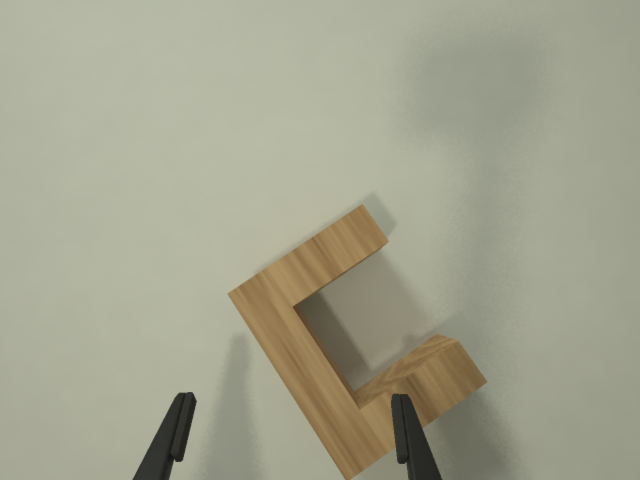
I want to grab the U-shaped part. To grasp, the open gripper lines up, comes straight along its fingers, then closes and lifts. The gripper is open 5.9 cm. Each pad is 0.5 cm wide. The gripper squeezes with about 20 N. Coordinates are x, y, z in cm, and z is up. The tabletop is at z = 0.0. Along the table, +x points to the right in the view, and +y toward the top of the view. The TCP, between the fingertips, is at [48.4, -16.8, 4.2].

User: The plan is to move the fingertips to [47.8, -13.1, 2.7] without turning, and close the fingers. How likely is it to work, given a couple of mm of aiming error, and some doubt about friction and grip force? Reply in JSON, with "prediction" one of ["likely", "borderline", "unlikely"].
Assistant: {"prediction": "borderline"}
